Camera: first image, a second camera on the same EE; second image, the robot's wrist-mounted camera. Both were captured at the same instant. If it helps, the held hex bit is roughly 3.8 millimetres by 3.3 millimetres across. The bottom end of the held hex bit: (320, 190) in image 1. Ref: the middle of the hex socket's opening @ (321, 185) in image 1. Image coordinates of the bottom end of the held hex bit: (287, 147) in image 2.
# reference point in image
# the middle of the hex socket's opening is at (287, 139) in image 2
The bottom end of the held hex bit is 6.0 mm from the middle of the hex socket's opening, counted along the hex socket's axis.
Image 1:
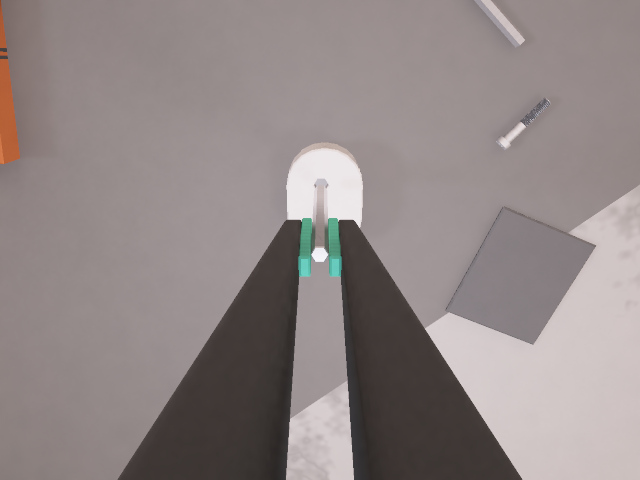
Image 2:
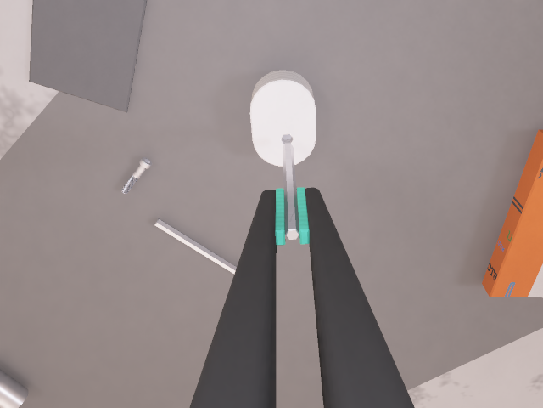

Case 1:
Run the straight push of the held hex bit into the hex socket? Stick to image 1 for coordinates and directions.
Yes. It's lined up and straight, so guide it straight in.
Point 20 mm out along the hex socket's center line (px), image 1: (321, 203)
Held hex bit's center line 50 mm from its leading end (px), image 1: (319, 251)
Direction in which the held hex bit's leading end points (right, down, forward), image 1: [0.01, -0.34, 0.94]
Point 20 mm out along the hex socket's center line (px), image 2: (288, 165)
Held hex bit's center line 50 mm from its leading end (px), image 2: (292, 231)
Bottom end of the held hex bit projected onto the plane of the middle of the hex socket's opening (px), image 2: (287, 139)
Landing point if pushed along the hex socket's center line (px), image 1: (320, 185)
